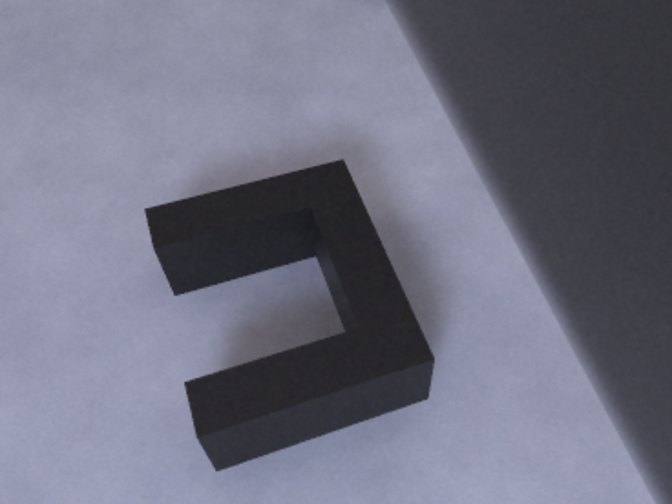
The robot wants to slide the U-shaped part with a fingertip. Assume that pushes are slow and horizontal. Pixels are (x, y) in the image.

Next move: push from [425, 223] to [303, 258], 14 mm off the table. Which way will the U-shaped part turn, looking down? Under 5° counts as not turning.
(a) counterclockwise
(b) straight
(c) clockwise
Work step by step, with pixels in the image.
In the image, it goes mostly left.
The center of mass is at [305, 297].
The push's line passes above the center of mass.
Pushing left, above the center of mass, turns it counterclockwise.
Answer: a
